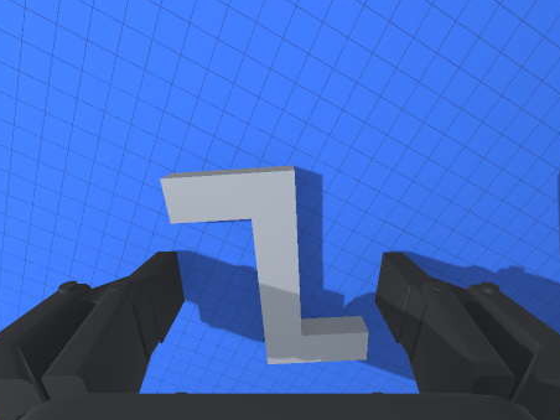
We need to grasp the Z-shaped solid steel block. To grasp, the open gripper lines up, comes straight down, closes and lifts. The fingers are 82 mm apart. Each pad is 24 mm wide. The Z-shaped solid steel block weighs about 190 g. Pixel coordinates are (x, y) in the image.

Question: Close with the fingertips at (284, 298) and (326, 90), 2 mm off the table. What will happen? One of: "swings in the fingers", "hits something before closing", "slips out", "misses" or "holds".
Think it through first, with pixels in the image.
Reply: Way in: a finger hits the Z-shaped solid steel block at (300, 312).
Answer: hits something before closing
